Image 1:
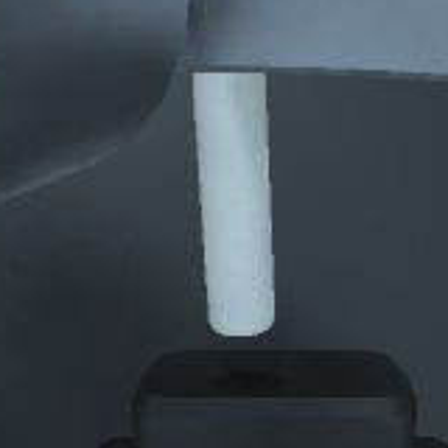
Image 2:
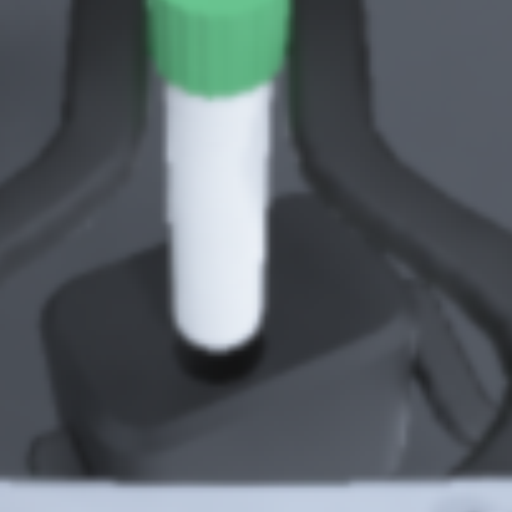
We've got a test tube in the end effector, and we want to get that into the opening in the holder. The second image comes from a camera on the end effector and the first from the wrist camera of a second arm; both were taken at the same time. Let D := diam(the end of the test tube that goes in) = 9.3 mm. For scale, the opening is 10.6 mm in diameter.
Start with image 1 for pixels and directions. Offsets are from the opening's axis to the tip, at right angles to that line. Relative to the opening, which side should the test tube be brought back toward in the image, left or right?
Right

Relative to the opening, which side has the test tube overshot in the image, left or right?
Left

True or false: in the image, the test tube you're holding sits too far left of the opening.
True

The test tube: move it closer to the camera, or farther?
Farther

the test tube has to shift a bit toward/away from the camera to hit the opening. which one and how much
away, 2 mm

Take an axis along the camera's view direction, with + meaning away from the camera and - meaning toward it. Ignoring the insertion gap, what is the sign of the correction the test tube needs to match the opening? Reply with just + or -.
+

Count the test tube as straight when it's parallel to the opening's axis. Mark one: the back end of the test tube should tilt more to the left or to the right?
right

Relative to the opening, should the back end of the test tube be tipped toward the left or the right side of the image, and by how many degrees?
Toward the right side, 2 degrees

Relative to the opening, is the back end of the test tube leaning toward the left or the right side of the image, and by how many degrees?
Toward the left side, 2 degrees

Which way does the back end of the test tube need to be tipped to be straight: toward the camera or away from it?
The back end needs to be tipped away from the camera.

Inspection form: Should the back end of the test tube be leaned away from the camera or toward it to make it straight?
The back end should be leaned 8° away from the camera.
